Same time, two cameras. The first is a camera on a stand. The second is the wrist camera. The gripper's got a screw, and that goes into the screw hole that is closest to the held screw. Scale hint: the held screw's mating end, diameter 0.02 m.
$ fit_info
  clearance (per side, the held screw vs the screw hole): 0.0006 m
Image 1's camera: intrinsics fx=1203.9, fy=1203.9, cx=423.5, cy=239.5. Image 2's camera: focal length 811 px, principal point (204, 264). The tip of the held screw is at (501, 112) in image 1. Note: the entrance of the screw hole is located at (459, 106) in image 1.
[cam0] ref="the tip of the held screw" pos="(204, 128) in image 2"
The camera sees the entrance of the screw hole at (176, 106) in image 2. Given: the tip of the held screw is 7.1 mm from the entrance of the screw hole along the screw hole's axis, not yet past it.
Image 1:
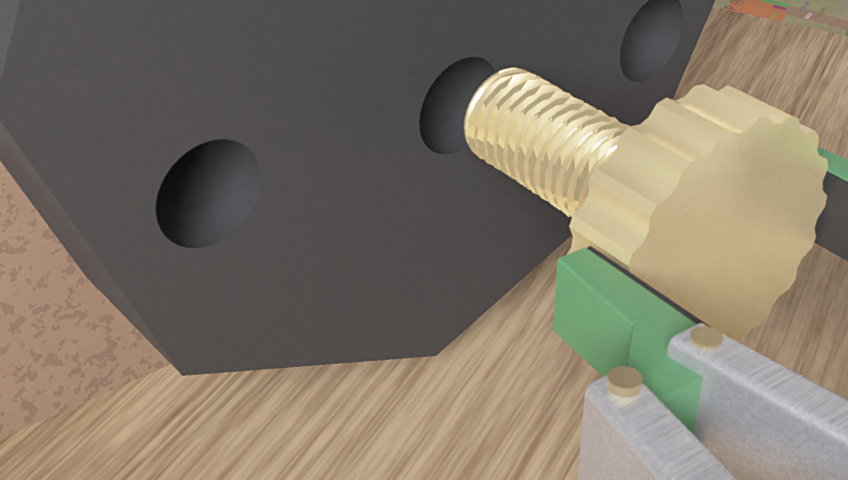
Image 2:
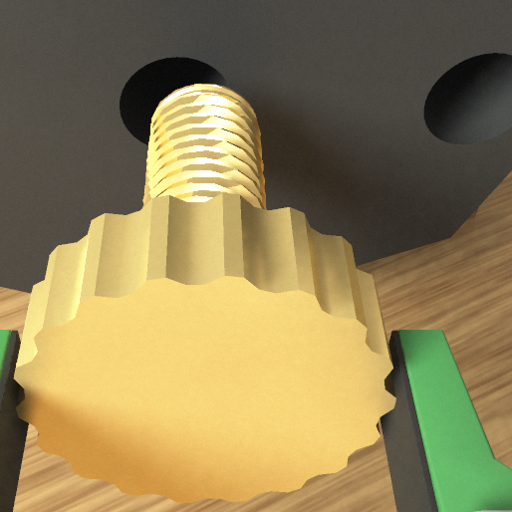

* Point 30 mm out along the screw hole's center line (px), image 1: (565, 168)
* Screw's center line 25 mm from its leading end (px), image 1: (584, 163)
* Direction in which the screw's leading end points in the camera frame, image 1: [-0.57, -0.45, 0.69]
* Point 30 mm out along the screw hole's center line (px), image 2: (186, 217)
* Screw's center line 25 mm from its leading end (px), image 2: (204, 220)
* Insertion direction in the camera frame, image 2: [-0.08, -0.73, 0.68]
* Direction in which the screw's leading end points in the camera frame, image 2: [0.00, -0.70, 0.71]
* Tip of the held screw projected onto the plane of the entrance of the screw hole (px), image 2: (201, 104)
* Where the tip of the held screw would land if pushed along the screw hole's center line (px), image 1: (477, 98)
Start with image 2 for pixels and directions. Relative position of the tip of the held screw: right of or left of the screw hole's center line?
Right
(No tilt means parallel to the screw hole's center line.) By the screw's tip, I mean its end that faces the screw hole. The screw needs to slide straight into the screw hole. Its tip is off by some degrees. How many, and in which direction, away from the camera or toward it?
2.6 degrees, away from the camera.
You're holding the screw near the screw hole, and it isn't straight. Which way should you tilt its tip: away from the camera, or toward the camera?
toward
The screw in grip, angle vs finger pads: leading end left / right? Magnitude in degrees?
0.0°
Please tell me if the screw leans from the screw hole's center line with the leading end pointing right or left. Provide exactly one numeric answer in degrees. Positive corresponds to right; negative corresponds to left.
4.3
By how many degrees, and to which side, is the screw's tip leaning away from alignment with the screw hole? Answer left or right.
4.3 degrees, right
